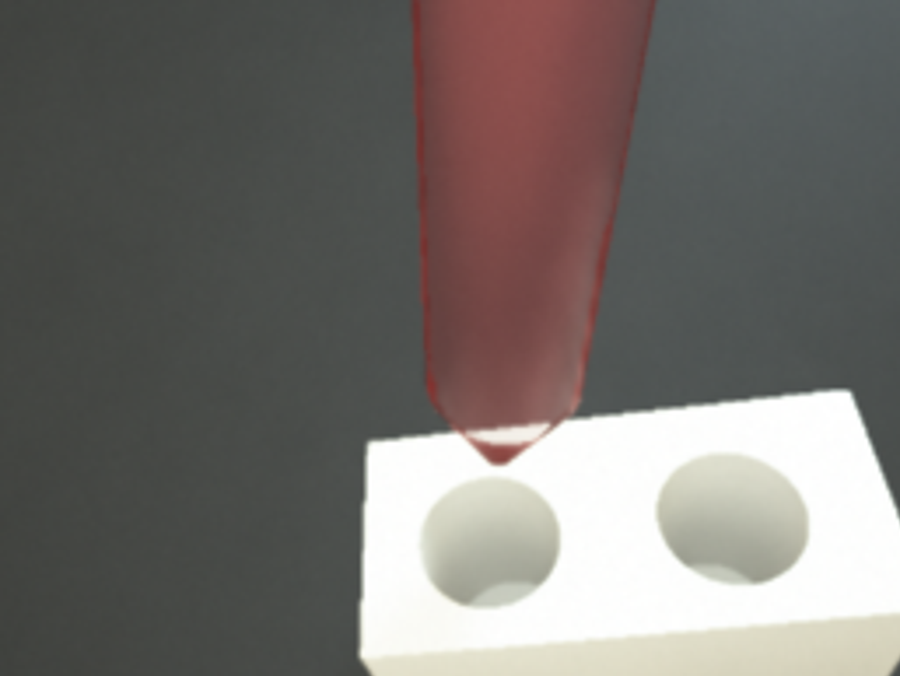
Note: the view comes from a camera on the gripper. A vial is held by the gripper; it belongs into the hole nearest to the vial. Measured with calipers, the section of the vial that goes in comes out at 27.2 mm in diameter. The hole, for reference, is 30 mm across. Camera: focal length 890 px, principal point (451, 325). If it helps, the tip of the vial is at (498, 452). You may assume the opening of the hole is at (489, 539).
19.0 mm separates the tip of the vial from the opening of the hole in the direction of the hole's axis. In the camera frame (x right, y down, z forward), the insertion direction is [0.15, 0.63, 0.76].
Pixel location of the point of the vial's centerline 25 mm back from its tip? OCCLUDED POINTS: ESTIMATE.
(504, 375)
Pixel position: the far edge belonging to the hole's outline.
(475, 477)
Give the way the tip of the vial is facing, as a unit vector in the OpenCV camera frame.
[0.00, 0.64, 0.76]
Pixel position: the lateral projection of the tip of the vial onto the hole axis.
(477, 493)
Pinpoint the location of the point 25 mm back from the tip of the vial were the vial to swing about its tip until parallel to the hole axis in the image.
(482, 376)
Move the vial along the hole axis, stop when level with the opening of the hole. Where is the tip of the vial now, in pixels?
(508, 500)
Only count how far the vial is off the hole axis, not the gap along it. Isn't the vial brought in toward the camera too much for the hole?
No
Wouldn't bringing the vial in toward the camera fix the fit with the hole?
Yes
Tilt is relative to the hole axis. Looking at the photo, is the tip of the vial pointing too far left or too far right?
It's pointing too far left.
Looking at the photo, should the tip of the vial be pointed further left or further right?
It should be pointed further right.
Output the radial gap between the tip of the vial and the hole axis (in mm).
9.7
